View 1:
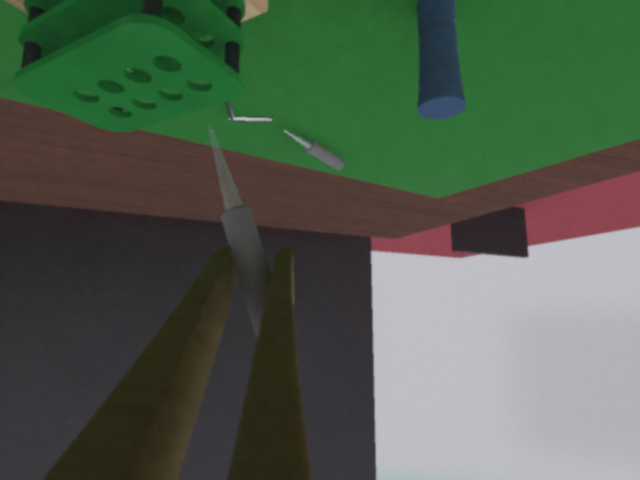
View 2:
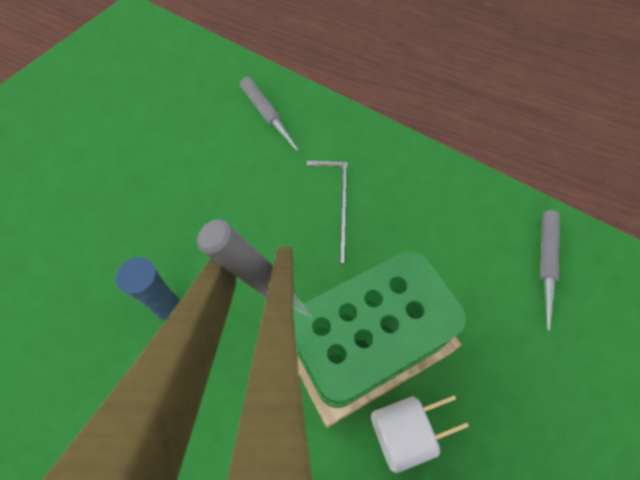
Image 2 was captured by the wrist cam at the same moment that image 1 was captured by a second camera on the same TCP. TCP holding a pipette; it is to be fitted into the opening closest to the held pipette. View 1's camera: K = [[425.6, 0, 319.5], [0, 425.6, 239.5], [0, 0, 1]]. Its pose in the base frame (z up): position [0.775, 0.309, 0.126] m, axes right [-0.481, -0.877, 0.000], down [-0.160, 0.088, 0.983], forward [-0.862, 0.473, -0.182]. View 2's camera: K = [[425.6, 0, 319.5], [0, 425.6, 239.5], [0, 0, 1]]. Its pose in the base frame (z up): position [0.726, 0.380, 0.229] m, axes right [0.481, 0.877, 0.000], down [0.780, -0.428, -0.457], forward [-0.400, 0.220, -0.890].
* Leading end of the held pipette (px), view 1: (209, 125)
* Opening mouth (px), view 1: (199, 84)
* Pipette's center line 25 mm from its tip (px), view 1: (231, 196)
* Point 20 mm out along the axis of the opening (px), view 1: (195, 142)
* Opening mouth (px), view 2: (321, 326)
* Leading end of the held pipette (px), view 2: (311, 316)
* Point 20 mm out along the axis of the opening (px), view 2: (321, 312)
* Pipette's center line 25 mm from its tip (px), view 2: (287, 297)
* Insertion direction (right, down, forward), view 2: [0.00, 0.46, 0.89]
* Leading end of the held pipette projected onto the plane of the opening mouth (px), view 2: (312, 326)
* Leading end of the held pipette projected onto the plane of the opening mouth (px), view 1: (211, 84)

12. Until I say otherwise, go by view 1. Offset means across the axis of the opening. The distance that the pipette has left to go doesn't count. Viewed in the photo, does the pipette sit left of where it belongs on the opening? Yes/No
No

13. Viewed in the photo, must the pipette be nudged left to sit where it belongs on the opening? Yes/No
Yes

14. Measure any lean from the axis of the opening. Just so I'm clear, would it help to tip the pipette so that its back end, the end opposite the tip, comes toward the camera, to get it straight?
No

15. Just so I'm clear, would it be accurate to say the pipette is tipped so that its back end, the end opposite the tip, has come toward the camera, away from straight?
Yes

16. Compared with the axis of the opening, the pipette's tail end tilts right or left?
Right

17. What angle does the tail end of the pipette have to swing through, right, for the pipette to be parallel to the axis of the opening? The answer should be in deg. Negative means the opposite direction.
-17

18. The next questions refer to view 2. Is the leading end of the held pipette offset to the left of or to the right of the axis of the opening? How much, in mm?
4 mm left

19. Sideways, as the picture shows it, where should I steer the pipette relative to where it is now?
Further right
